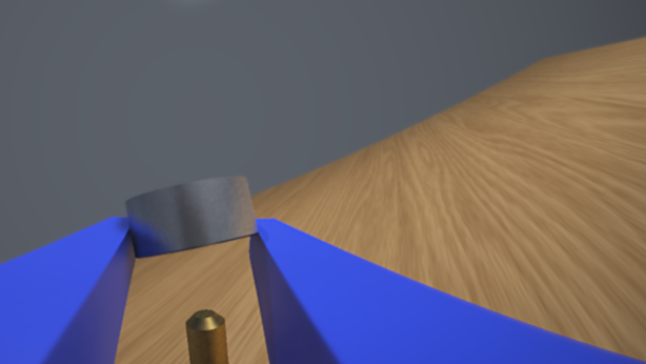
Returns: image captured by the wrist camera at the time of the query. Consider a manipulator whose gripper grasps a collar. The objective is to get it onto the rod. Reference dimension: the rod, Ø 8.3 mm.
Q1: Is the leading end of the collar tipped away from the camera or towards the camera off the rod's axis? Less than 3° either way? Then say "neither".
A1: Towards
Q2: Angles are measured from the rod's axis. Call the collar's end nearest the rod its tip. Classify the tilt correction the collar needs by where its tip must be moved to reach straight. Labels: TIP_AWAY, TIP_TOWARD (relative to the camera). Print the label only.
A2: TIP_AWAY
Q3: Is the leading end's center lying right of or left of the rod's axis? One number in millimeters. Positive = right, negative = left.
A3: -0.1
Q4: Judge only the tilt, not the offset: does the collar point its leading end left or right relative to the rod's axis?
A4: Right
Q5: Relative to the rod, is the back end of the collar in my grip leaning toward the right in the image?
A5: No
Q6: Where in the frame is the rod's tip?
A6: (204, 313)
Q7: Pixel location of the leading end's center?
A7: (197, 247)
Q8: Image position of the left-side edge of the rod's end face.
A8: (193, 314)
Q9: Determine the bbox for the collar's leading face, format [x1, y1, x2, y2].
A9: [135, 233, 258, 259]
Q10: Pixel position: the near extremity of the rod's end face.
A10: (204, 318)
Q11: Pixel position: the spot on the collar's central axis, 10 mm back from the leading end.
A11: (187, 199)
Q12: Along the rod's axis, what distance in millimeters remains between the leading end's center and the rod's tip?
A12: 14.9 mm
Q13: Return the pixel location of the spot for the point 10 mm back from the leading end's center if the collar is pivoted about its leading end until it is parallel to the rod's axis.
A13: (192, 198)
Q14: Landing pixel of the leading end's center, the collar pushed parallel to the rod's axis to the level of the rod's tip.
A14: (203, 313)
